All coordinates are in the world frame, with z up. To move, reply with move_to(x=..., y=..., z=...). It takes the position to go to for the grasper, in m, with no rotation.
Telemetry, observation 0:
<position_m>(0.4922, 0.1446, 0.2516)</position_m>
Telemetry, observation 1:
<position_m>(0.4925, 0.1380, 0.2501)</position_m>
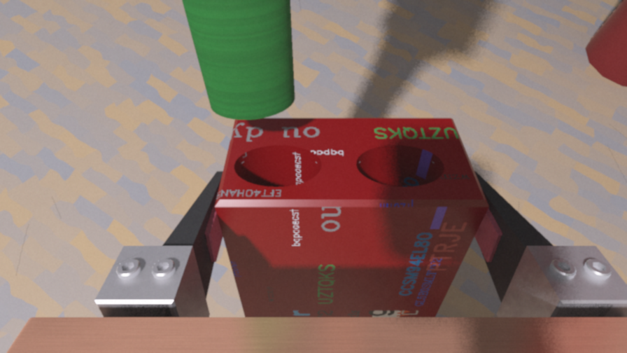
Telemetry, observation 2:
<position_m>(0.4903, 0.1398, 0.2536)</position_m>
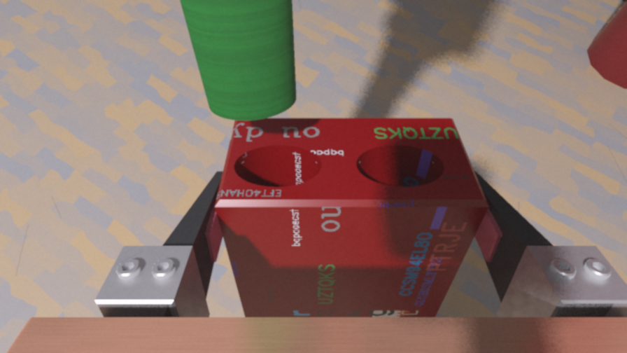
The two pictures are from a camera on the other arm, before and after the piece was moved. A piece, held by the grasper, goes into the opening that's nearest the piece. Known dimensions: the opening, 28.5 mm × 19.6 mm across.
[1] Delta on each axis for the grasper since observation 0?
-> (-0.0019, -0.0048, 0.0020)
